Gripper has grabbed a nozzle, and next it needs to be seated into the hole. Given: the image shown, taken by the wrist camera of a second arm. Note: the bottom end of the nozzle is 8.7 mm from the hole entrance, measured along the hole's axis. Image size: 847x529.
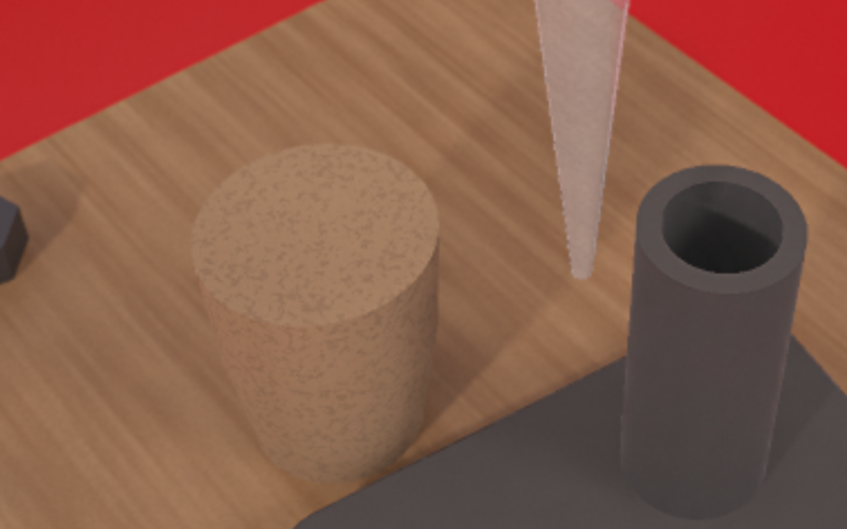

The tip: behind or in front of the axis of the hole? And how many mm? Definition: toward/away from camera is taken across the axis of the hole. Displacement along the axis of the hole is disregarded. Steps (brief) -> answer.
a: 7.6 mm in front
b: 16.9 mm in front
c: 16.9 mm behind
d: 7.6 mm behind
Tip at [581, 272], hole at [722, 226]
Gap along the axis ≈ 8.7 mm
Pushed straight in, it lands at [580, 320]
Its miss has a component of 105.6 px toward the viewer
Scale that way ≈ 6.25 px/mm
Offset = 105.6 / 6.25 = 16.9 mm
Answer: b
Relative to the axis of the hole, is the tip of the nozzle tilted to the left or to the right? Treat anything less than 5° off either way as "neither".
neither
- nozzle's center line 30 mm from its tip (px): [581, 60]
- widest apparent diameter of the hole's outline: 123 px
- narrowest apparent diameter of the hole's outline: 91 px
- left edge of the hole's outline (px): [660, 221]
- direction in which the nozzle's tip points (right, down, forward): [-0.03, 0.81, 0.58]
